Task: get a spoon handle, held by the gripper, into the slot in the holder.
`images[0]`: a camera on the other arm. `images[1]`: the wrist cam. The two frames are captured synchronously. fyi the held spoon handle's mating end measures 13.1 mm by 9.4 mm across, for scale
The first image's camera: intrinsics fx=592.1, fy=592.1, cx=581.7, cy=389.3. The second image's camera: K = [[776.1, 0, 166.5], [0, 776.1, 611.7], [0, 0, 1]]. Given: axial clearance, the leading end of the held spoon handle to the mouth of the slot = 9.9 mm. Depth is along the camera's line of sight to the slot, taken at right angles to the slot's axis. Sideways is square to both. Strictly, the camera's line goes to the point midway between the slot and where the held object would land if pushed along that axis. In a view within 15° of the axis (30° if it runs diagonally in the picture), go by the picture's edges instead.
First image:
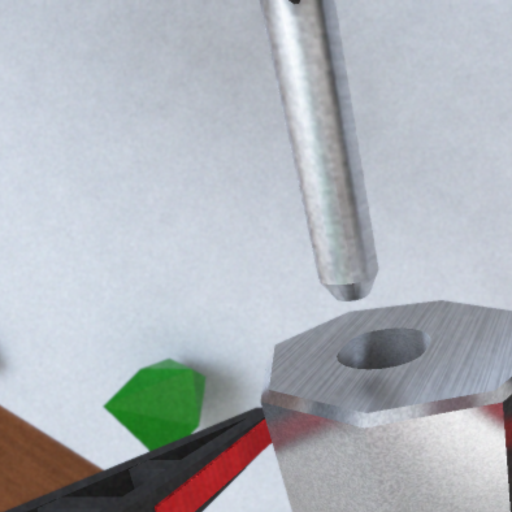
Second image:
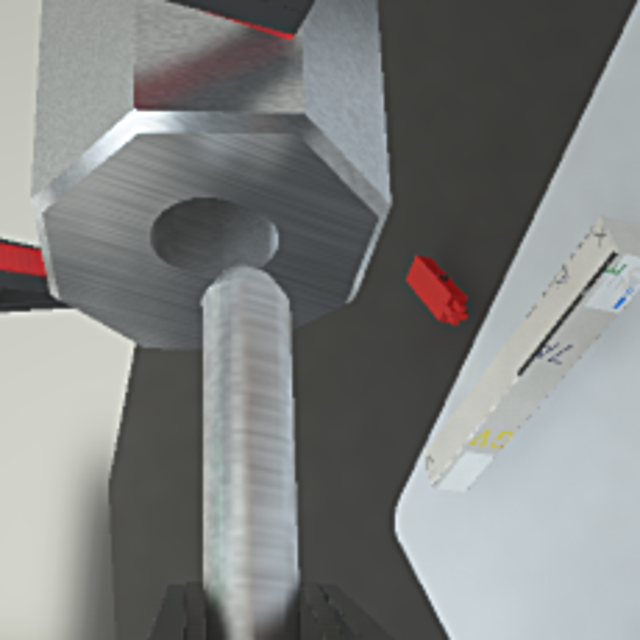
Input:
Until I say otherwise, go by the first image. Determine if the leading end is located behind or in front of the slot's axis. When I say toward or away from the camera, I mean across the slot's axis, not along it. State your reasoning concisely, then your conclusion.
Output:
The first image: leading end at (353, 294), slot at (385, 347)
The second image: leading end at (245, 280), slot at (214, 240)
Let g be the gap along the axis, d the offset away from the first image's camera, and s the offset to the right in the first image
s ≈ -4.1 mm
In the first image it looks 10.7 mm out along the axis: 0.93 g + 0.38 d + 0.01 s = 10.7
In the second image it looks 4.5 mm across the axis (right is positive): 1.0 d - 0.1 s = 4.5
Solving: g = 9.9 mm, d = 4.1 mm
=> Behind
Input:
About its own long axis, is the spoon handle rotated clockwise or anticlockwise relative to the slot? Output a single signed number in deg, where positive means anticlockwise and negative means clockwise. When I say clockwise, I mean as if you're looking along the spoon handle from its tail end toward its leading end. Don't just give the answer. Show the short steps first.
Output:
Across its leading end, its midline runs from (338, 294) to (368, 294)
Matched to the slot, that would run from (338, 294) to (368, 294)
So it's rolled about 0°
=> 0
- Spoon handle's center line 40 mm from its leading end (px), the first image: (308, 54)
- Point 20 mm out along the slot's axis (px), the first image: (368, 244)
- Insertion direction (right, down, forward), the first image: [0.00, 0.89, 0.46]
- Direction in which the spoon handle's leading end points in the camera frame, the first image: [0.00, 0.89, 0.46]
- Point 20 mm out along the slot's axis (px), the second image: (215, 356)
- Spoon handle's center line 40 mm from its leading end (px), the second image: (250, 539)
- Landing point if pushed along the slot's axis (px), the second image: (244, 222)
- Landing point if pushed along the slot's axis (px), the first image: (362, 342)
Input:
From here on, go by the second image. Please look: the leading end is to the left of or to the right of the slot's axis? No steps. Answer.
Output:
Right
